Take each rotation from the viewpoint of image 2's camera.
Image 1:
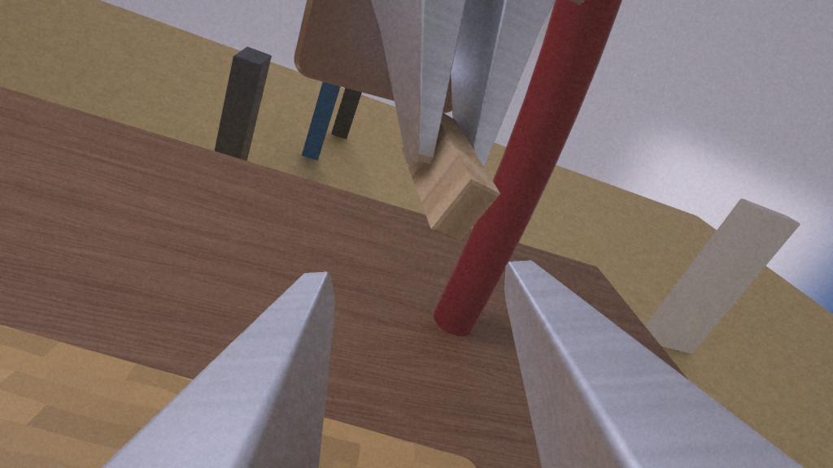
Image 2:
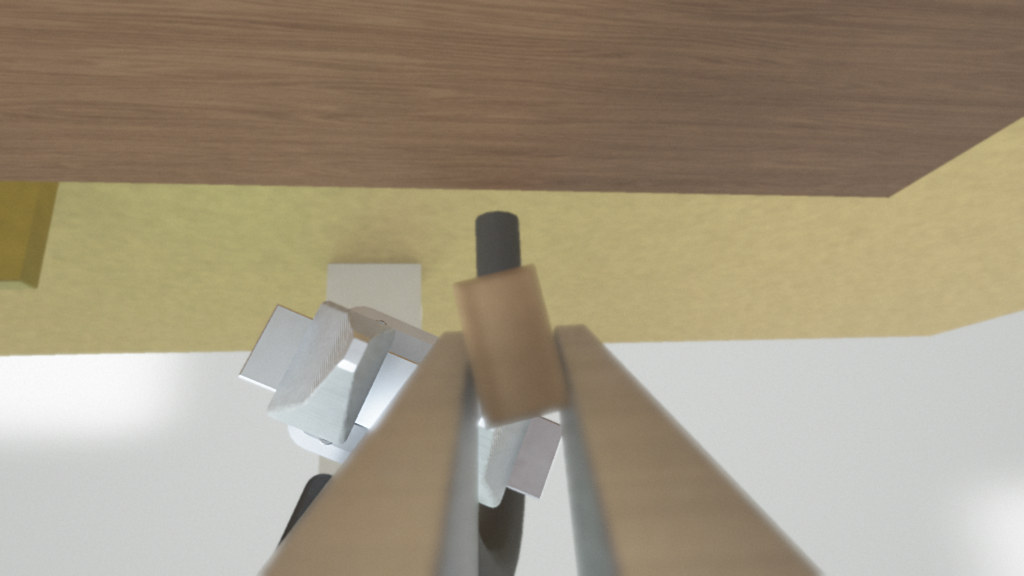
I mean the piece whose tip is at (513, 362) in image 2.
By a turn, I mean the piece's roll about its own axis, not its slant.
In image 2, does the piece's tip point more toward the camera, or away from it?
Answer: away
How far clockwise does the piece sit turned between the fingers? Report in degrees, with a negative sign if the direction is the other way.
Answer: -11
